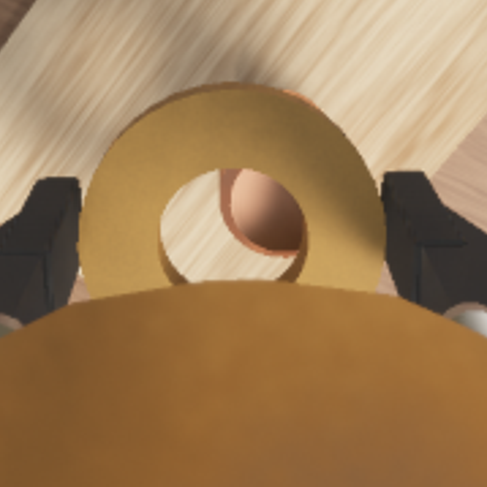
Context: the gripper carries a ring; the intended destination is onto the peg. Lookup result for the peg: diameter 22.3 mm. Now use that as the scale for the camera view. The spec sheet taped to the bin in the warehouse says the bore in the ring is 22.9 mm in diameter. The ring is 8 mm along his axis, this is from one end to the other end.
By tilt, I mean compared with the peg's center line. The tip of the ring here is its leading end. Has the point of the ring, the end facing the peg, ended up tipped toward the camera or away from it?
Away from it
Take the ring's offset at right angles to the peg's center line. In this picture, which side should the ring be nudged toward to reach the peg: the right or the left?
It should be nudged toward the right.
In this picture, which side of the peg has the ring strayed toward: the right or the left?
It has strayed toward the left.
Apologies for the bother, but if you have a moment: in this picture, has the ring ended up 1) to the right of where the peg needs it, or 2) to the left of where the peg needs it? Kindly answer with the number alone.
2
